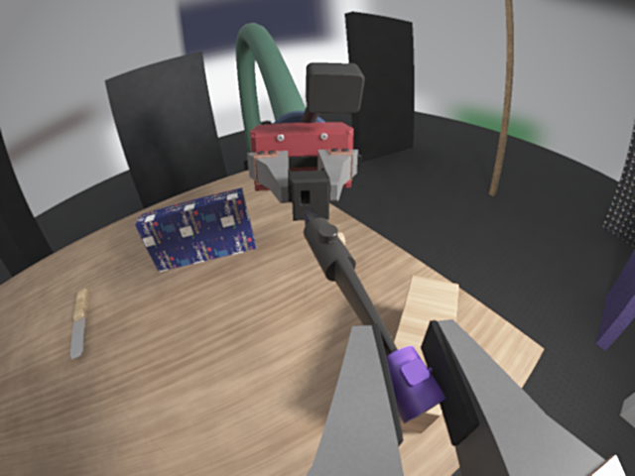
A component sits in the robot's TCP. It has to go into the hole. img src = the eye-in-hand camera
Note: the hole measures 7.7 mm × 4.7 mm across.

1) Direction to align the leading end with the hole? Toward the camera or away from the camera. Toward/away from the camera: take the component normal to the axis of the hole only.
Away
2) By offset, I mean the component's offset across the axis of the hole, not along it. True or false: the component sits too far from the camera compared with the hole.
False
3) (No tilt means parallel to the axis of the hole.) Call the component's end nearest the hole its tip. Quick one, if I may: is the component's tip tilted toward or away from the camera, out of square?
Toward
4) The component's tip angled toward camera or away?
toward
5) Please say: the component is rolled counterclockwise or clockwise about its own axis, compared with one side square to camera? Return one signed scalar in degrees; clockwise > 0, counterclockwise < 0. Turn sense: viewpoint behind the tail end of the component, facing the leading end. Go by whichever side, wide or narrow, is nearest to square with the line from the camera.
22
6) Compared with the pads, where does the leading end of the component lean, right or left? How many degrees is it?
Left, 21 degrees
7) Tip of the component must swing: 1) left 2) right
2
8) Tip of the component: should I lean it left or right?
Right.
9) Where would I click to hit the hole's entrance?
(305, 197)
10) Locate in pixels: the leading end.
(309, 216)
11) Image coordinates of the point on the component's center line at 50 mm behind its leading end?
(369, 317)
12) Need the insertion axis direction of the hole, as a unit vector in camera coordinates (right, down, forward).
[-0.10, -0.50, 0.86]
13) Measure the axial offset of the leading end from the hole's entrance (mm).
30.5 mm
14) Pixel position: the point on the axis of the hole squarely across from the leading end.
(309, 225)
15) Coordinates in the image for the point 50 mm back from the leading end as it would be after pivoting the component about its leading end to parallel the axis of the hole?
(324, 308)
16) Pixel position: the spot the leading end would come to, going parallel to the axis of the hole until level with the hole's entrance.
(304, 190)
